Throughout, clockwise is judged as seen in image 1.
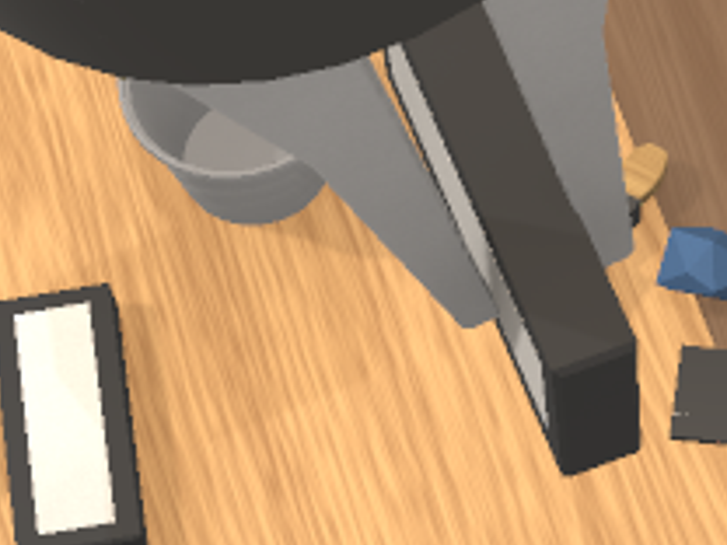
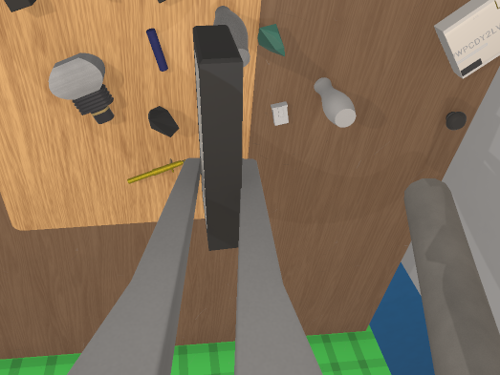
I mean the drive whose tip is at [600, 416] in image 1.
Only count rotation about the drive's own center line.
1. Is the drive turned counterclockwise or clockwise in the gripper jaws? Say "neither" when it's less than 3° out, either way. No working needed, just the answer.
Clockwise

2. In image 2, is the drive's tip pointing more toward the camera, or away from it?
Away
